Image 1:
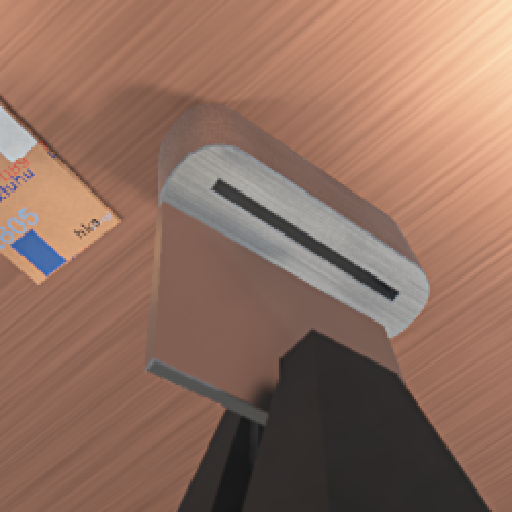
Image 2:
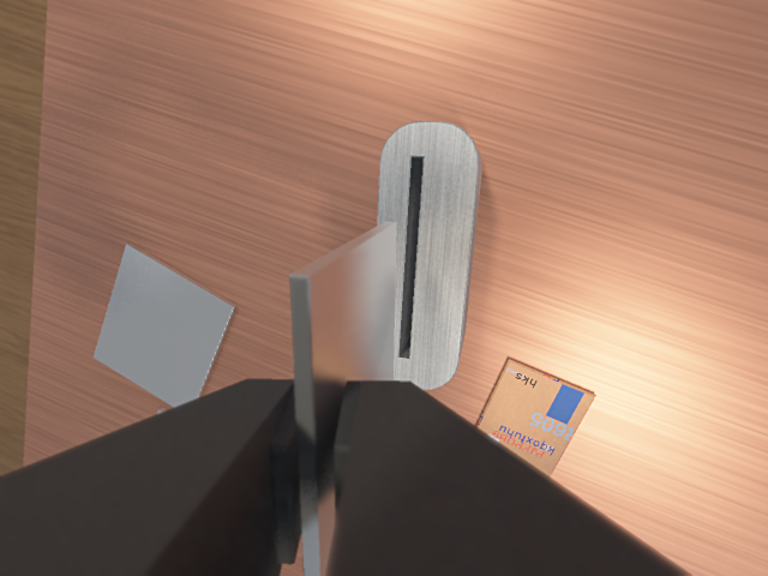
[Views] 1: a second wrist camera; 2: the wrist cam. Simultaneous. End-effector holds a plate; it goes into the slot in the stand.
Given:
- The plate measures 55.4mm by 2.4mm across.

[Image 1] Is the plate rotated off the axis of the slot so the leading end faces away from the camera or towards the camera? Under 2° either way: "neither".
neither
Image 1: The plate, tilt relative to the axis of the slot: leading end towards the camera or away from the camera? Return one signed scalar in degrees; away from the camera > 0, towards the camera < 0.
0.6
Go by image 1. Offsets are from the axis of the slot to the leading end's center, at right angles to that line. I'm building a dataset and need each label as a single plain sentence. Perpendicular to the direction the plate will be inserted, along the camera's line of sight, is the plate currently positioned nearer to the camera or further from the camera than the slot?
It is positioned nearer to the camera.
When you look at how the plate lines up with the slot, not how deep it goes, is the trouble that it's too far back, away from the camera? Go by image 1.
No
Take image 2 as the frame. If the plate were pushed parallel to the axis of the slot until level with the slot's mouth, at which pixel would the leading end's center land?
[408, 312]
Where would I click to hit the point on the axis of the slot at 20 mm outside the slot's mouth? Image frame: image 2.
[394, 278]
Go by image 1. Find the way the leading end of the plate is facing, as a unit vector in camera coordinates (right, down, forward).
[-0.11, -0.53, 0.84]
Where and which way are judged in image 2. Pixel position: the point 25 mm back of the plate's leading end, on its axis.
[360, 394]
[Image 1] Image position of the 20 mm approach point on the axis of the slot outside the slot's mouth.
[327, 288]
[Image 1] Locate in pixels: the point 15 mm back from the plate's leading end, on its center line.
[285, 311]
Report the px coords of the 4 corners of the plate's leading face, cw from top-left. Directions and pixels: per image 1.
[163, 200], [383, 325], [377, 332], [157, 210]
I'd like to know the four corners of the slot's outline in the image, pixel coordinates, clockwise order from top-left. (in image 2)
[411, 156], [423, 157], [409, 359], [398, 357]
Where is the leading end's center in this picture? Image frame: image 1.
[277, 271]
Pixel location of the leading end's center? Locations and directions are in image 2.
[389, 342]
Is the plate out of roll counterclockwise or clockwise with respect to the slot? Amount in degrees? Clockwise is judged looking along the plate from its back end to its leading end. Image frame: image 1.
1.9° counterclockwise
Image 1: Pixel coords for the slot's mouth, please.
[311, 244]
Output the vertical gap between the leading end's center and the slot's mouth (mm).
24.6
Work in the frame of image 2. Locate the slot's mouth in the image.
[410, 263]
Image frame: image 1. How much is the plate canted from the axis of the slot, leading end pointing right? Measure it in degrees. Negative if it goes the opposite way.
2.0
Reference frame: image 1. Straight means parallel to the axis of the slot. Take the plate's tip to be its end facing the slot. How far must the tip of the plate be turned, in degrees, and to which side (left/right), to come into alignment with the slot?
2.0 degrees, left
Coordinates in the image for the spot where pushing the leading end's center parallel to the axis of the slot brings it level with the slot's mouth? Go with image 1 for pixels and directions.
[263, 217]
